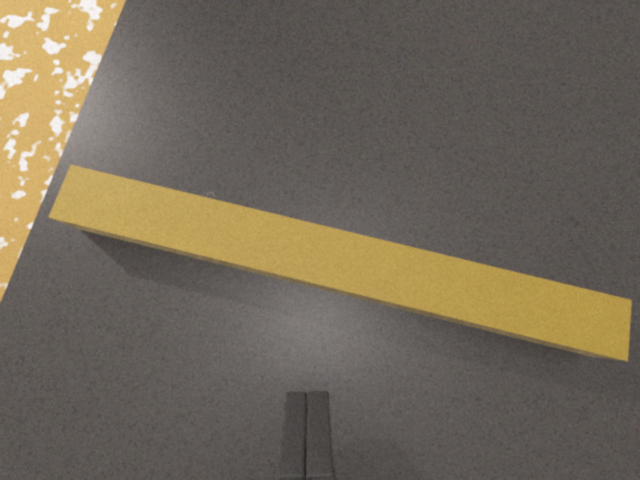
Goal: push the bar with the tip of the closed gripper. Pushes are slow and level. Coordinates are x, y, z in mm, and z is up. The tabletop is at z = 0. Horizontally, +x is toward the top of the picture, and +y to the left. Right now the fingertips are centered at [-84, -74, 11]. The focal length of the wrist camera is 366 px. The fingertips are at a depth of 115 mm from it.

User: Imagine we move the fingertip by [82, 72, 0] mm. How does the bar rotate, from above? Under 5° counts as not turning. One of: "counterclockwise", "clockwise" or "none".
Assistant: clockwise

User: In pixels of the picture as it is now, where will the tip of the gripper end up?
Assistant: [109, 172]

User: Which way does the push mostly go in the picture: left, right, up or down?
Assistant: up

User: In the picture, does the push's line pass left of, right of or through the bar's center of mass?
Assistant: Left of it
